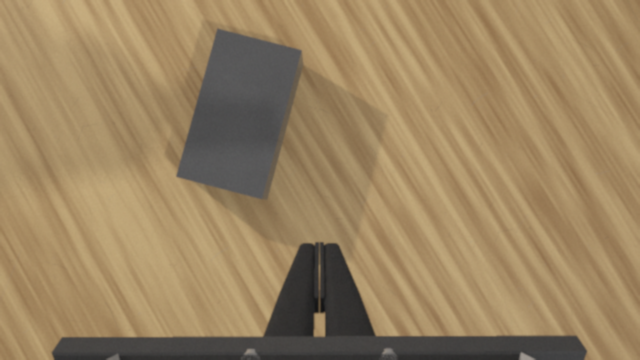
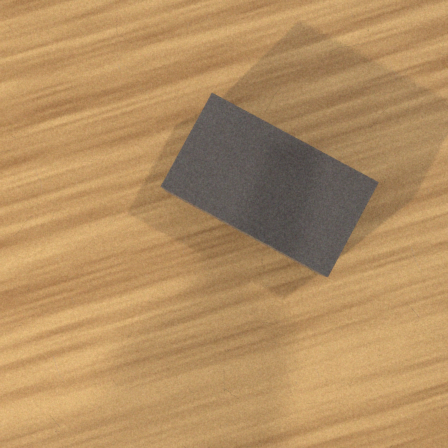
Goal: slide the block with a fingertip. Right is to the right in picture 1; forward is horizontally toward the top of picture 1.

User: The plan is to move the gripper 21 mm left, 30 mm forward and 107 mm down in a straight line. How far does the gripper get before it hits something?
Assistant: All the way
